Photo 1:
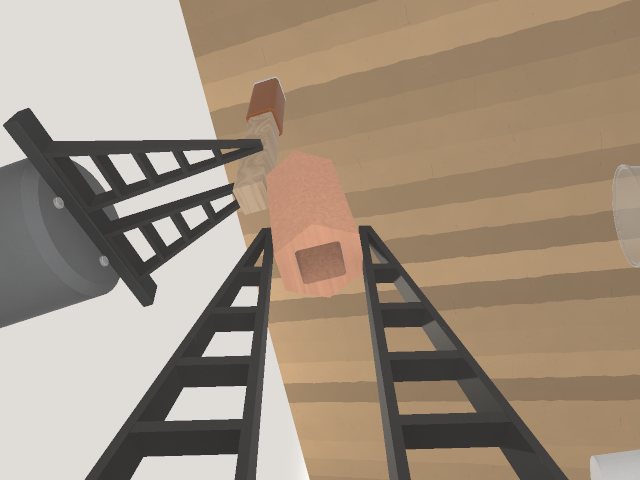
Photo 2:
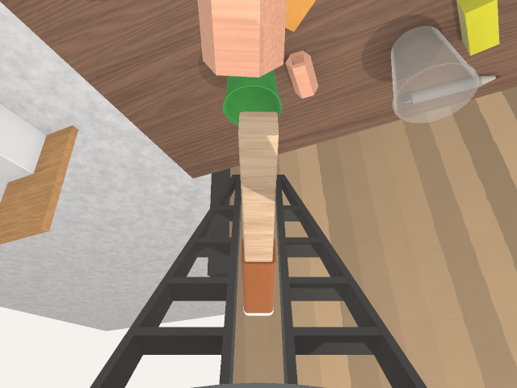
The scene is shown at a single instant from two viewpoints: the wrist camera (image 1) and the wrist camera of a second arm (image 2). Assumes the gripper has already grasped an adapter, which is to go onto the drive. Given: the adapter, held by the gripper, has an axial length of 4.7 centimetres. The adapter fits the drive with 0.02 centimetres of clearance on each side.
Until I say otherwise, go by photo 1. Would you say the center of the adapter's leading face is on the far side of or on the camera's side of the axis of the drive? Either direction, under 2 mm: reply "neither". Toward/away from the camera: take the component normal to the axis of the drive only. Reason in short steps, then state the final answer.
Photo 1: leading end at [302, 184], drive at [252, 198]
Photo 2: leading end at [242, 63], drive at [258, 123]
Let g be the gap along the axis, d the offset away from photo 1's camera, and s the offset to the right in photo 1
s ≈ 18.5 mm
In photo 1 it looks -8.3 mm out along the axis: 0.54 g + 0.84 d - 0.08 s = -8.3
In photo 2 it looks 20.5 mm out along the axis: 0.82 g - 0.23 d + 0.53 s = 20.5
Solving: g = 9.1 mm, d = -14.0 mm
Answer: camera's side

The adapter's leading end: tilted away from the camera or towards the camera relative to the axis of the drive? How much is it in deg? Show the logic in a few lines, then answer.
Leading end at [302, 184]
30 mm back along its center line: [313, 230]
If it were straight, that would be at [302, 232]
The difference has a component of 3.0 px towards the camera
At about 2.54 px/mm, that's 3.0 / 2.54 = 1.2 mm
Its rear end leans asin(1.2 / 30) = 2° that way, so its leading end points away from the camera
Answer: 2° away

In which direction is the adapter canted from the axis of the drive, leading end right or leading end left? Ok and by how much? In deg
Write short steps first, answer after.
Leading end at [302, 184]
30 mm back along its center line: [313, 230]
If it were straight, that would be at [302, 232]
The difference has a component of 10.3 px right
At about 3.14 px/mm, that's 10.3 / 3.14 = 3.3 mm
Its rear end leans asin(3.3 / 30) = 6° that way, so its leading end points left
Answer: 6° left

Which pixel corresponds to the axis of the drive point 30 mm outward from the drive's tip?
[245, 245]

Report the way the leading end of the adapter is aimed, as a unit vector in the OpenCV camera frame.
[-0.15, -0.58, 0.80]

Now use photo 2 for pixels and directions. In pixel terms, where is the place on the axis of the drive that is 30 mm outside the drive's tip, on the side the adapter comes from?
[258, 29]

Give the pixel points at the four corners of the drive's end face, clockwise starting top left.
[239, 112], [277, 112], [278, 135], [238, 135]

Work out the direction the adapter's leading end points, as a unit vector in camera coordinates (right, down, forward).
[-0.01, 0.77, 0.64]

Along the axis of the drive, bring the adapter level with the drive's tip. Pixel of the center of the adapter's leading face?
[243, 86]

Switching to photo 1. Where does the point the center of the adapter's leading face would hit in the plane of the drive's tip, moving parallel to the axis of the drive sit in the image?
[302, 172]
